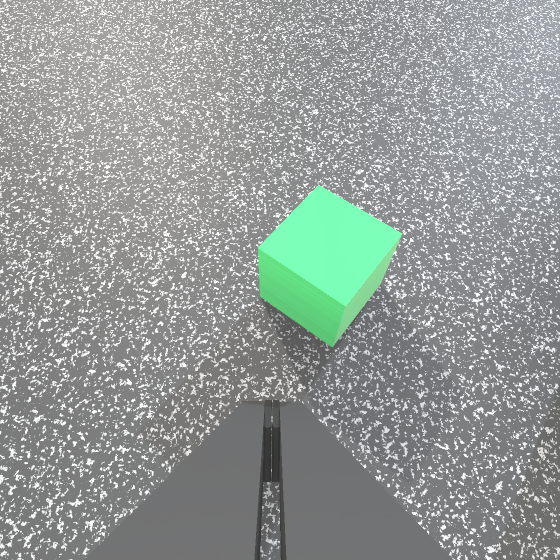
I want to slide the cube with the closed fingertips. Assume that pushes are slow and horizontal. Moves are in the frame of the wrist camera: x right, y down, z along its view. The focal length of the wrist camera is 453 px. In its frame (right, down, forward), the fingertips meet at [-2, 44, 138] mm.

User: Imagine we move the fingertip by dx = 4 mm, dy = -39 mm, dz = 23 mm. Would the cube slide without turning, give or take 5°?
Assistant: No

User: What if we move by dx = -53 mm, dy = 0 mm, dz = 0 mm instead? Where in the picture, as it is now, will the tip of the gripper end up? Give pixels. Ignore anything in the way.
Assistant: [96, 424]

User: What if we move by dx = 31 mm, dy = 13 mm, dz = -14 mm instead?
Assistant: [385, 488]

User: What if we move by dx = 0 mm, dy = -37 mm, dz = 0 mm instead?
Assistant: [271, 302]

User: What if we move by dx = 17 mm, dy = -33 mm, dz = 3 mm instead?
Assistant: [326, 316]
